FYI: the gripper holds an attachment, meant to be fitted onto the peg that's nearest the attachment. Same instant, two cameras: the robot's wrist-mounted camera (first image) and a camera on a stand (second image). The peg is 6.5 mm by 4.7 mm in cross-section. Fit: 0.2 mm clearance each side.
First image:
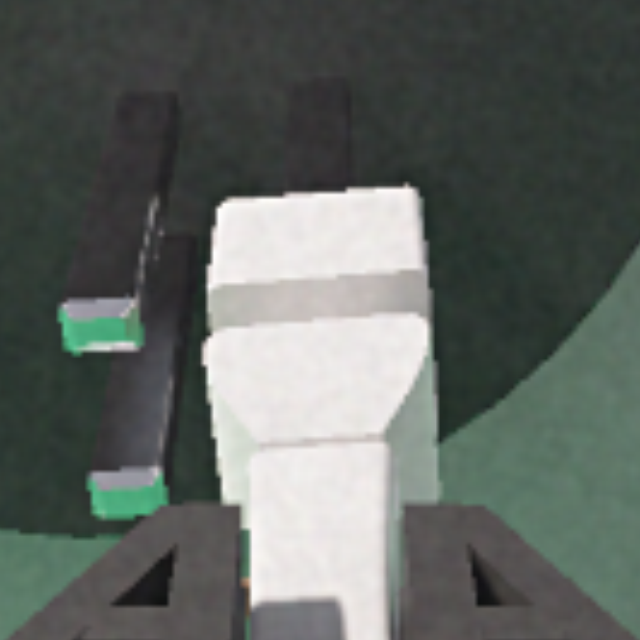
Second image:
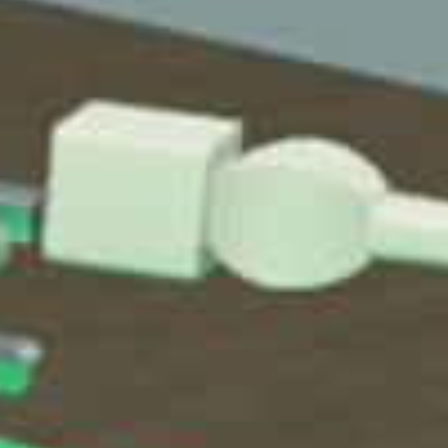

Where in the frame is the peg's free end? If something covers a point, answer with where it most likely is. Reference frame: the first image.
(318, 313)
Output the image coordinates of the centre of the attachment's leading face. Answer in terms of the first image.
(325, 274)
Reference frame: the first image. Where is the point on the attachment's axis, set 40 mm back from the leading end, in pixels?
(323, 537)
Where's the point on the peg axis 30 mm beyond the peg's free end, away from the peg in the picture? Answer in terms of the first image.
(317, 501)
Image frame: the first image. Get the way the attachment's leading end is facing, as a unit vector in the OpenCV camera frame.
[0.00, -0.49, 0.87]
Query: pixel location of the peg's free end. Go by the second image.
(48, 218)
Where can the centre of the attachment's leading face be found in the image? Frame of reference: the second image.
(68, 180)
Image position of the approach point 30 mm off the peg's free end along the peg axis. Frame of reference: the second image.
(330, 259)
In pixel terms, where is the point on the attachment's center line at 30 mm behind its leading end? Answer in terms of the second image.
(349, 220)
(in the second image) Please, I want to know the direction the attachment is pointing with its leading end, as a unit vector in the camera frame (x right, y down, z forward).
[-0.97, -0.15, 0.21]
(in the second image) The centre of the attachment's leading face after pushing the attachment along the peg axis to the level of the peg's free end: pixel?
(54, 178)
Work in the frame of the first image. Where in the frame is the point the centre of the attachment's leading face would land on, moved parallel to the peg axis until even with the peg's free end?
(325, 267)
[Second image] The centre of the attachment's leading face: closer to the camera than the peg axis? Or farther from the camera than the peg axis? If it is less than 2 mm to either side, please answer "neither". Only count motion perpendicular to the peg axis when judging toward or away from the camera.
neither
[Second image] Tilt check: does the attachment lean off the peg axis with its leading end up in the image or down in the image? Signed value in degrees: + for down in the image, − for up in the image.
0
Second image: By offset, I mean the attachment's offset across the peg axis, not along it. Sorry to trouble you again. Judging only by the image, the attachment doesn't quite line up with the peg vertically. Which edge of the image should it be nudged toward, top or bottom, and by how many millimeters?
Bottom, 4 mm
